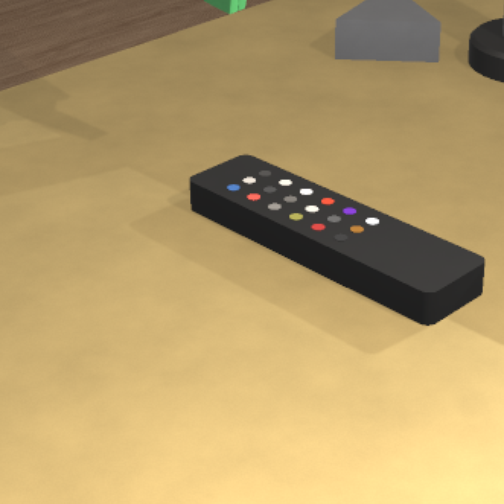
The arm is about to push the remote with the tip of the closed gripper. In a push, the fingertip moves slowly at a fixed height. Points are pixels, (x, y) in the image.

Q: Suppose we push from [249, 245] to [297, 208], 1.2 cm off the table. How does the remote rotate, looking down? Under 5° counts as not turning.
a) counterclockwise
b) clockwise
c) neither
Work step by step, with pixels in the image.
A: In the image, it goes mostly right.
The center of mass is at [328, 232]. Projected to the push's height, it's at [328, 226].
The push's line passes above the center of mass.
Pushing right, above the center of mass, turns it clockwise.
Answer: b
